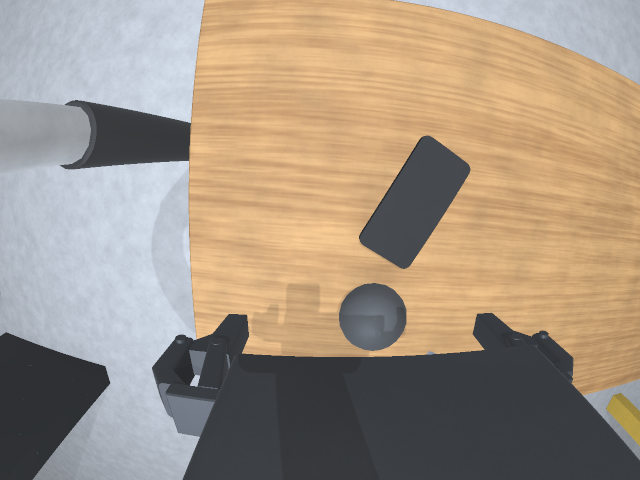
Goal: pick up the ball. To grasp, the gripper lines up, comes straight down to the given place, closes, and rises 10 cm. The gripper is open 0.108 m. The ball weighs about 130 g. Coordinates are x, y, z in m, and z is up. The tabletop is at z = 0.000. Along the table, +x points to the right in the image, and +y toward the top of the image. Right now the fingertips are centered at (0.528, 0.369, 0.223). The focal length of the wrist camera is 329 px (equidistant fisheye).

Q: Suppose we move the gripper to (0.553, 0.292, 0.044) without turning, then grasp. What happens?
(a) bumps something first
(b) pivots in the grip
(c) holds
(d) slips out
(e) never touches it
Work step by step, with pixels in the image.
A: Open fingertips: (314, 309) and (416, 308)
Their height above the table: 0.044 m
Way in: clear.
The fingers overlap it by 0.028 m from their tips.
Width at the pads: 0.068 m
Once gripped, the pads press on it about 15° from head-on.
Weight: about 130 g
Center of mass: (372, 316), 0.013 m horizontally from the middle of where it's gripped
The pads can hold that.
Answer: c

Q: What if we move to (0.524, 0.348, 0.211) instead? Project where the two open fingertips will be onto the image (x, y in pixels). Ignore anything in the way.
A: (249, 350) and (451, 349)

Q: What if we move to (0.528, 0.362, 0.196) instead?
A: (259, 314) and (453, 314)

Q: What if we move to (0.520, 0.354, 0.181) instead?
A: (252, 314) and (431, 315)

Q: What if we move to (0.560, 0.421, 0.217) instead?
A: (317, 210) and (538, 217)
